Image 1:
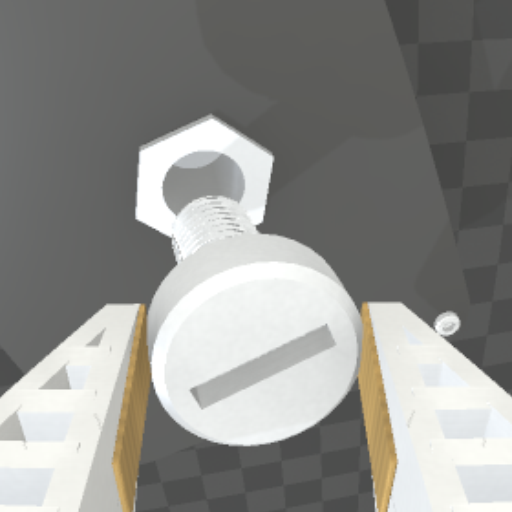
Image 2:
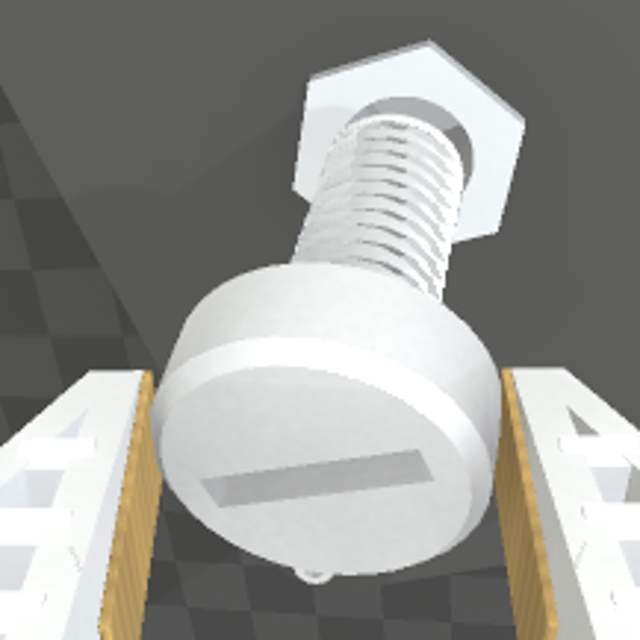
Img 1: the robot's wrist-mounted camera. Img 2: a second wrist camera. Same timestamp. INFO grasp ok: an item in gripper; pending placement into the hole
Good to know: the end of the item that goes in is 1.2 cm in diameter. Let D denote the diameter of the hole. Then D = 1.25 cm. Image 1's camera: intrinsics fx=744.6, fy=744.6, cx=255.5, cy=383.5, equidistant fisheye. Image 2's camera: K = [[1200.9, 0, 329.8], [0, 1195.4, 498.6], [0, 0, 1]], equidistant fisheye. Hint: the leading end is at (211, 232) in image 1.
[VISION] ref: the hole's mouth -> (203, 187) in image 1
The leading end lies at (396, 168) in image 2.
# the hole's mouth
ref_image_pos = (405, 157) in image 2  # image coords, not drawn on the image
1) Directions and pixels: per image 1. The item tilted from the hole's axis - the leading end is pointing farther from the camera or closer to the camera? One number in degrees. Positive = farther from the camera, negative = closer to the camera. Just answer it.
8
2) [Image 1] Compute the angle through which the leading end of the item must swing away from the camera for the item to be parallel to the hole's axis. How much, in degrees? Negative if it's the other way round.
-8
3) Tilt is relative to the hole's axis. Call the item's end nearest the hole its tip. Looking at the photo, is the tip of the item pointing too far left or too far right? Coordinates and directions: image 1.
It's pointing too far left.
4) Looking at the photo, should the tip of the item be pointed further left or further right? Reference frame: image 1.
It should be pointed further right.
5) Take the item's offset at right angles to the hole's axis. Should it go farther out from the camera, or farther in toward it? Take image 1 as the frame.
Farther in toward the camera, 2.9 mm.
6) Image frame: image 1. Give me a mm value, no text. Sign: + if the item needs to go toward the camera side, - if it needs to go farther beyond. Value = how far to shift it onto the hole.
2.9
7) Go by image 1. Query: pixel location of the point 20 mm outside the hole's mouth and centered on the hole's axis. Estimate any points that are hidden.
(220, 261)
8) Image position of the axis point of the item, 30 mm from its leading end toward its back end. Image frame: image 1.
(253, 341)
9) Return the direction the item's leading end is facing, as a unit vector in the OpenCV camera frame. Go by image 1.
[-0.20, -0.57, 0.80]
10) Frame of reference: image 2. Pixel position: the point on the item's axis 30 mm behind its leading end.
(328, 422)
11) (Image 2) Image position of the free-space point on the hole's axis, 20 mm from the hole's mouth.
(380, 269)
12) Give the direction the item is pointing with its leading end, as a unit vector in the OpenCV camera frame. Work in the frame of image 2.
[0.19, -0.76, 0.62]
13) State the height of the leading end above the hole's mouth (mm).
8.1 mm
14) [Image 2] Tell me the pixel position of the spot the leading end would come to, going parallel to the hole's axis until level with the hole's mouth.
(406, 129)
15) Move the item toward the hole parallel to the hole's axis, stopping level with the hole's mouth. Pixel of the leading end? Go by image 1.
(205, 204)
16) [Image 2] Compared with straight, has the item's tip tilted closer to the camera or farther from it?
Closer to the camera.
